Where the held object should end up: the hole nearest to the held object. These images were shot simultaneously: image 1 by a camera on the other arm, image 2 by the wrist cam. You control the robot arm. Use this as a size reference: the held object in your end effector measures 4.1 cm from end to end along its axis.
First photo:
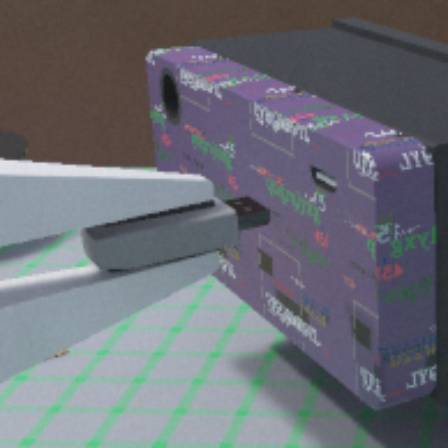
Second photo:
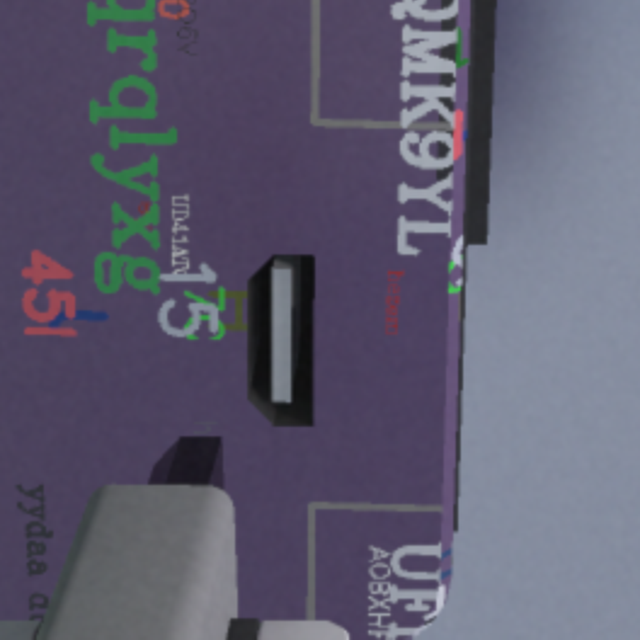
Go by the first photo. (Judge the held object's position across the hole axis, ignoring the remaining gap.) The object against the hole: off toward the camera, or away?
toward the camera
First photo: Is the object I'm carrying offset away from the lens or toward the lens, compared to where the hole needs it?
It's offset toward the lens.
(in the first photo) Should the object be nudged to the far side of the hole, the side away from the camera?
Yes
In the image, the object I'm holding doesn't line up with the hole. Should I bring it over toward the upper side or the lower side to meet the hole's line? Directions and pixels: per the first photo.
upper
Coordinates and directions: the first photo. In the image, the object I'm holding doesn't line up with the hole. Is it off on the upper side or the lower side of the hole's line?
lower
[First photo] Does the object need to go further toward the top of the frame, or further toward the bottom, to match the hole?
Further toward the top
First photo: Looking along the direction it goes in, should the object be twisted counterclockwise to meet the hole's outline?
No.
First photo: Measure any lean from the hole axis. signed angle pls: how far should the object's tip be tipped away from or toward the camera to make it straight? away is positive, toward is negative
+2°
